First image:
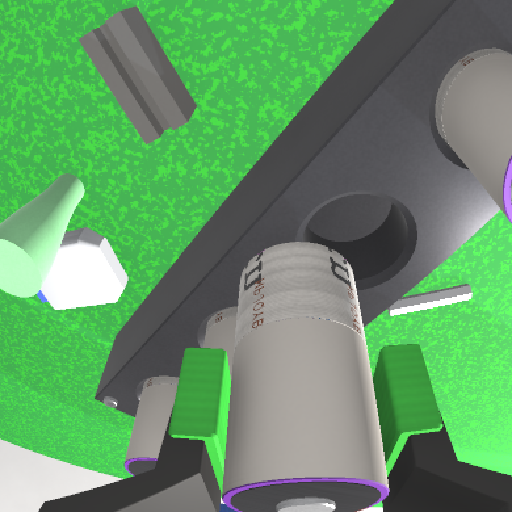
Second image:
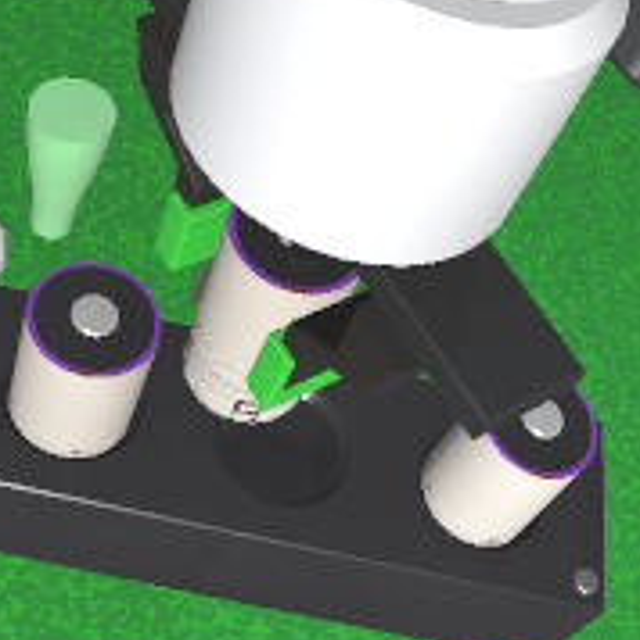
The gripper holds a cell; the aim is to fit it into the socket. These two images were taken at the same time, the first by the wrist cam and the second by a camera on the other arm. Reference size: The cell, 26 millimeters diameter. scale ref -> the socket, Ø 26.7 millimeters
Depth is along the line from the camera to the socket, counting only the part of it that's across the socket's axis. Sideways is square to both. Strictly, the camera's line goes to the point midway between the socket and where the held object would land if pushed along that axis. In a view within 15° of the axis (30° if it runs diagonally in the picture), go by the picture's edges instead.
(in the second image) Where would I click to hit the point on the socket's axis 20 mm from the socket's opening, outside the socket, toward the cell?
(310, 395)
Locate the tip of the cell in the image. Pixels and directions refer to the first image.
(297, 284)
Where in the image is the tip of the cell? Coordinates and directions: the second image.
(244, 367)
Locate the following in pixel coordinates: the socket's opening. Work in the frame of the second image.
(283, 441)
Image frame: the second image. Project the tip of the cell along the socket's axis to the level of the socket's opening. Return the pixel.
(233, 390)
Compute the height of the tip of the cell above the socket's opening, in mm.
10 mm
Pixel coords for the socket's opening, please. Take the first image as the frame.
(357, 245)
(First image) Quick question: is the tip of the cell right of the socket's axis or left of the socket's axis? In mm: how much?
left, 15 mm
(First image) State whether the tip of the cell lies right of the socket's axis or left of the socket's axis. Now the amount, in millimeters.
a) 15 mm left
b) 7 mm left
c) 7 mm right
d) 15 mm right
a
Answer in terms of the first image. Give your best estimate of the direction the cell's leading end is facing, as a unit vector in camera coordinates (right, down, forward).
[0.02, -0.55, 0.83]
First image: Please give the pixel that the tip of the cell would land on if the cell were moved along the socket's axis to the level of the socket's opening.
(295, 257)
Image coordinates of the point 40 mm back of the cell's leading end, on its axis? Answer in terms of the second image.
(287, 261)
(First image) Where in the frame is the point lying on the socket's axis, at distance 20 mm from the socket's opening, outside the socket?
(371, 303)
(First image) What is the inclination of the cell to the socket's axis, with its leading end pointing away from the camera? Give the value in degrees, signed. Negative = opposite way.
-3
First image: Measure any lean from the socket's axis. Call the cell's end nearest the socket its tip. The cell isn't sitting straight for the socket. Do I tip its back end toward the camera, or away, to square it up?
Toward
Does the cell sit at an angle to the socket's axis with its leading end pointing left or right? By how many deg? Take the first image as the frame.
0°
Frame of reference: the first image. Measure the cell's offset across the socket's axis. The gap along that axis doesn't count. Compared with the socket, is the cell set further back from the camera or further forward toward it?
Further back
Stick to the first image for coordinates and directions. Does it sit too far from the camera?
Yes.
